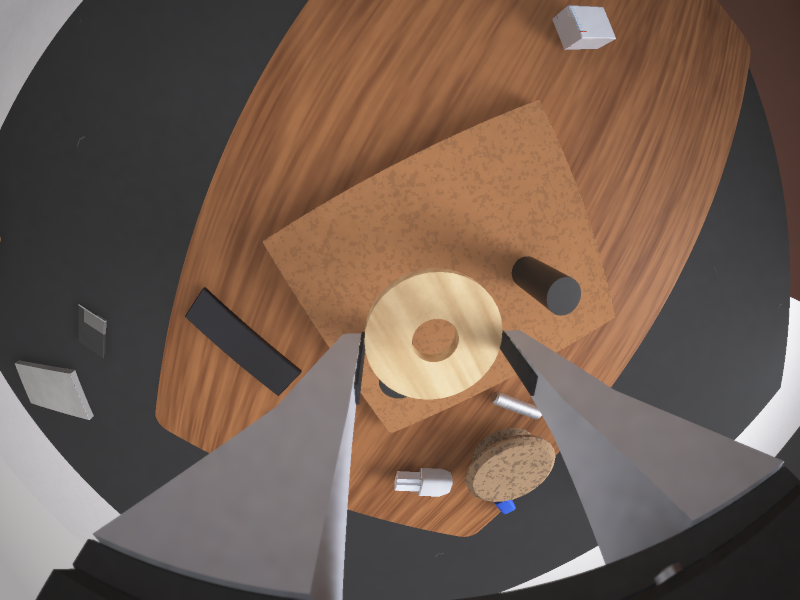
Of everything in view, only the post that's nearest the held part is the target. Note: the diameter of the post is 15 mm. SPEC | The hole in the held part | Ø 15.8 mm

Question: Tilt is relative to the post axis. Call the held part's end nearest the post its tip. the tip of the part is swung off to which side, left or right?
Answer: left

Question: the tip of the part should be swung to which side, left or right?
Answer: right

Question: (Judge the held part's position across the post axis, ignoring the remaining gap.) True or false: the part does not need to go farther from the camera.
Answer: False

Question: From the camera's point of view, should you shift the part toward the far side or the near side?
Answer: The far side

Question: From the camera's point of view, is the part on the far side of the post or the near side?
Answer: The near side

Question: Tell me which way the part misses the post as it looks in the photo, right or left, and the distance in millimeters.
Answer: Right, 15 millimeters

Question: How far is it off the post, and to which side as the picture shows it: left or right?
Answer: 15 mm to the right

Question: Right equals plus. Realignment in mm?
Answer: -15 mm
